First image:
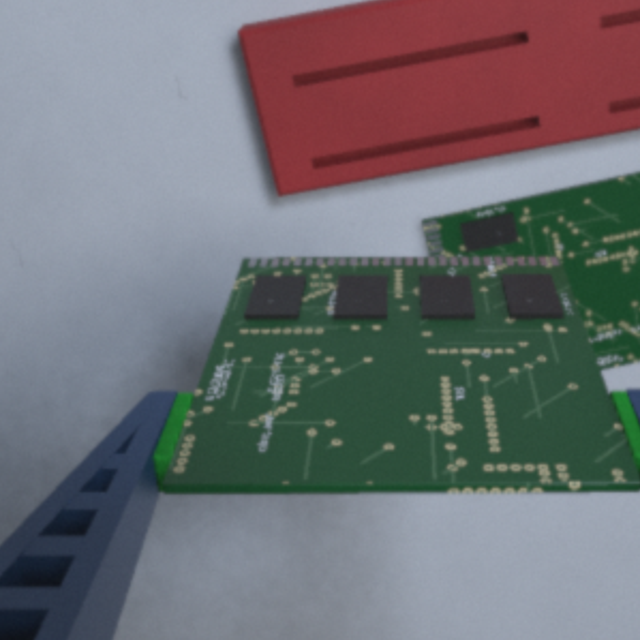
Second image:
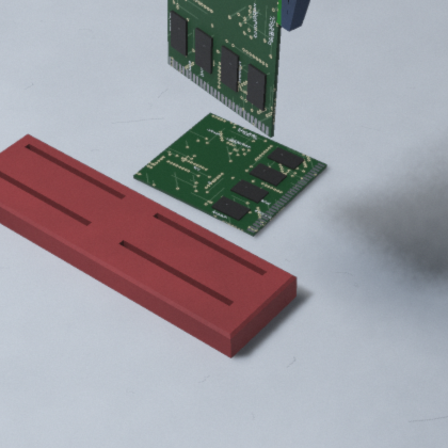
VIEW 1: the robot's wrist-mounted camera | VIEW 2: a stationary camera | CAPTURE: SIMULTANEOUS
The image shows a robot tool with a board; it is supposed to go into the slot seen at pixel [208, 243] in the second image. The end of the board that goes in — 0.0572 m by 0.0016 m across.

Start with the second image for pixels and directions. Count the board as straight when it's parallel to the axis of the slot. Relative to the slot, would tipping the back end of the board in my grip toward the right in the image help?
No

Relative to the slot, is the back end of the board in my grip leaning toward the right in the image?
Yes

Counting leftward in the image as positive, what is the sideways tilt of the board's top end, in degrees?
-3°

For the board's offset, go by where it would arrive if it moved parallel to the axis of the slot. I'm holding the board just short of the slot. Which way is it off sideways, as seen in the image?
Right.

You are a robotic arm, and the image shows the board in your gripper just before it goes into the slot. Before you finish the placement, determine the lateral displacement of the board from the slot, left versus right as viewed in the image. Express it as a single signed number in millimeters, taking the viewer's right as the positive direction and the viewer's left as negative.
+6 mm

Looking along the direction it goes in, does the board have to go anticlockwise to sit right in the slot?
Yes

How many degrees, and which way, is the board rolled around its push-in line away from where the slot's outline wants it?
10° clockwise.

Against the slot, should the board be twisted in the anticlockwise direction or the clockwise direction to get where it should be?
anticlockwise

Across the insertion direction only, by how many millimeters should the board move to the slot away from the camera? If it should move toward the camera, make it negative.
+6 mm
